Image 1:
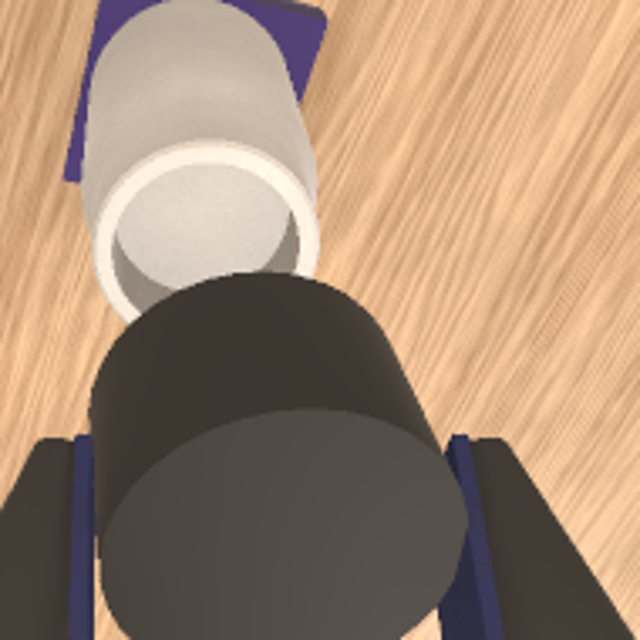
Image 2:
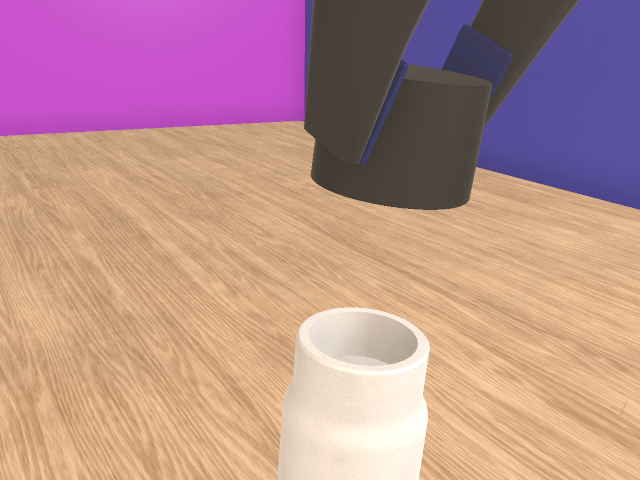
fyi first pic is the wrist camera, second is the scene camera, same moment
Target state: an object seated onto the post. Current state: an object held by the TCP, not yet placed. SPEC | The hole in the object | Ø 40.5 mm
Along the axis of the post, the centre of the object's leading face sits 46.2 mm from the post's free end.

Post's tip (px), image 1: (205,253)
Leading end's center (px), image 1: (244,411)
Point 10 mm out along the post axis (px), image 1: (208,281)
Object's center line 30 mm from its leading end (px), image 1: (281,555)
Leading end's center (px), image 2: (389,185)
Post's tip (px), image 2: (363,336)
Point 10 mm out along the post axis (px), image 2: (366,306)
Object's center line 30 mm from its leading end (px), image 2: (407,75)
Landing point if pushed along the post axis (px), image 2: (372,334)
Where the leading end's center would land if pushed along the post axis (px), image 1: (223,258)
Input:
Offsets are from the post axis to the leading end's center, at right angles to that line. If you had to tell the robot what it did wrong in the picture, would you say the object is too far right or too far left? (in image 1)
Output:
I'd say it's too far right.
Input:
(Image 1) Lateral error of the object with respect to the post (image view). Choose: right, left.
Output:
Right
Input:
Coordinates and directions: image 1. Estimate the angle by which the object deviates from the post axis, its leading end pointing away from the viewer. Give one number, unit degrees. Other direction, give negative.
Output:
-1
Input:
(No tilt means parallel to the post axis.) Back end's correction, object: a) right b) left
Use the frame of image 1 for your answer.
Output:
b
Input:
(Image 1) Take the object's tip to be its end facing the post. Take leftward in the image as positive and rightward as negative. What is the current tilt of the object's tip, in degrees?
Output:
4°
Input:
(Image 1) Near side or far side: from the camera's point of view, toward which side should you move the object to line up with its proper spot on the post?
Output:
Near side
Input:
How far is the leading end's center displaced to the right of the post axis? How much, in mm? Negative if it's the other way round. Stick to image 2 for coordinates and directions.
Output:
2.6
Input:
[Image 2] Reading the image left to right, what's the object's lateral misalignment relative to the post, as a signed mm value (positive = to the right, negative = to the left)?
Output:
+2.6 mm
